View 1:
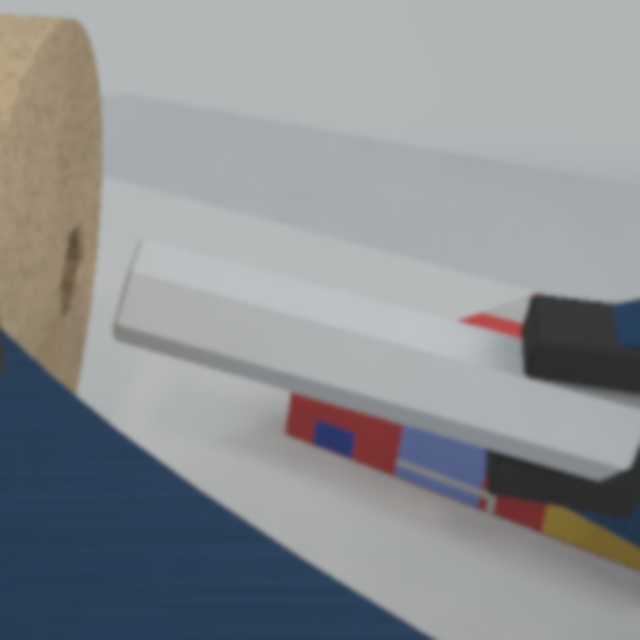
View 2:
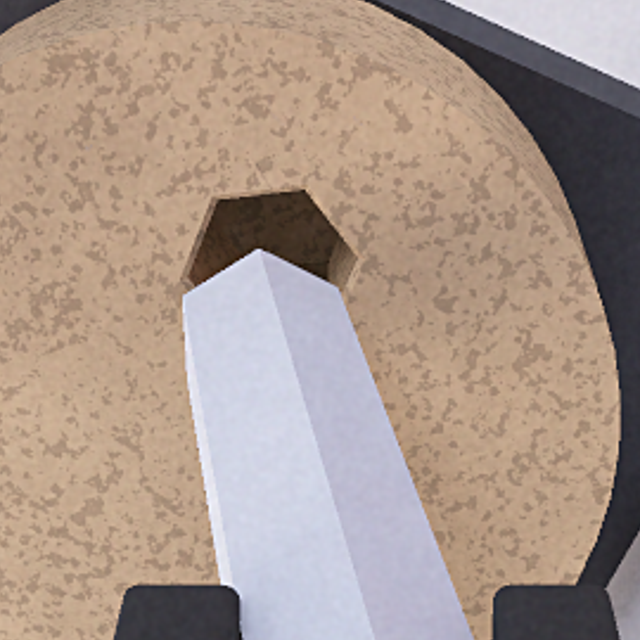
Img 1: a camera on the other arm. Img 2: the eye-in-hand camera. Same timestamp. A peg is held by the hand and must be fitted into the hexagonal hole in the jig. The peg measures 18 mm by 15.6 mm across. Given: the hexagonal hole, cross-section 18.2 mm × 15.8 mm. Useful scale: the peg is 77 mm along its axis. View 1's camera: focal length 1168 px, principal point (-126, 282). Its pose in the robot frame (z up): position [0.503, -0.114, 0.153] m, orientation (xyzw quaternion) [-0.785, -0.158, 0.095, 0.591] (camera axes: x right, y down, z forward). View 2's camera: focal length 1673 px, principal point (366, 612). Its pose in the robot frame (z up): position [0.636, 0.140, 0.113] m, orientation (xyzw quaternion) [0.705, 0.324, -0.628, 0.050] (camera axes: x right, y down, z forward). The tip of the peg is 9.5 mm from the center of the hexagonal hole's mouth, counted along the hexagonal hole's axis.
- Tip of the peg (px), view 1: (124, 289)
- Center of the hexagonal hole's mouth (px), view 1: (72, 274)
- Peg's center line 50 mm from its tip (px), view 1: (438, 376)
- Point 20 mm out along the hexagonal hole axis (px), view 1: (190, 290)
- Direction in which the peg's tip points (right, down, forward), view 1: [-0.93, -0.27, 0.25]
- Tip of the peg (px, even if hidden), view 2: (260, 330)
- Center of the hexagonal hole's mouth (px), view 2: (272, 269)
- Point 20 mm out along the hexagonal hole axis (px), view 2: (262, 342)
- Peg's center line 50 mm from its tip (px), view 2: (329, 587)
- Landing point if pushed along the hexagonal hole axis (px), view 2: (265, 296)
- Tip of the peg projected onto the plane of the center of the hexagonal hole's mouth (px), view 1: (68, 281)
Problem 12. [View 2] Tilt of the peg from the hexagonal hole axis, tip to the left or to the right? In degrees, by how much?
Left, 9°
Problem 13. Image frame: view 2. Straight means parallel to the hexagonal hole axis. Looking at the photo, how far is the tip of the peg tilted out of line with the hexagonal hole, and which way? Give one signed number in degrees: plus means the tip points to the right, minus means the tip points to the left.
-9°
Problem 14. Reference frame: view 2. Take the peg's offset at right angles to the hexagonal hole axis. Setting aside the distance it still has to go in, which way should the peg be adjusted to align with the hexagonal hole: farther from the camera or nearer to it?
Nearer
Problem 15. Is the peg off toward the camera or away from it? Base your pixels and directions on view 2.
away
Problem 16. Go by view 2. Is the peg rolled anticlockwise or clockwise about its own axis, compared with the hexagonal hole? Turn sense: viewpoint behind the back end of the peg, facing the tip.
Anticlockwise
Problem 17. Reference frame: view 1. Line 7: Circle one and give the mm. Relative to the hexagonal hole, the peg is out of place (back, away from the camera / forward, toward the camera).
Forward, toward the camera, 3 mm
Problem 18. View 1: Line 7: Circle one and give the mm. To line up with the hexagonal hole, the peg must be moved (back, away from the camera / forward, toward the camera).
Back, away from the camera, 3 mm
